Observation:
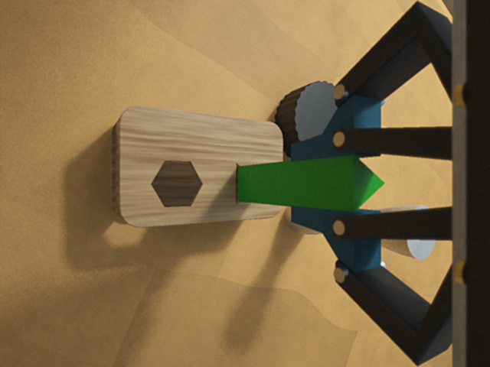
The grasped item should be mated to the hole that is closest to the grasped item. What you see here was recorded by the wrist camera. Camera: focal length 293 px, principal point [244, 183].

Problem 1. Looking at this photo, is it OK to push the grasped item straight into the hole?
Yes. It's lined up and straight, so slide it straight in.
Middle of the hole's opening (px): [246, 184]
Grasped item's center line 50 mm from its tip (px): [311, 183]
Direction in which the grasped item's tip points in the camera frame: [-0.51, 0.00, 0.86]
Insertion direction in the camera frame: [-0.51, 0.00, 0.86]
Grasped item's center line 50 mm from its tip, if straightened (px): [310, 183]
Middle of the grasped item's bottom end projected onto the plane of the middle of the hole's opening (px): [246, 183]
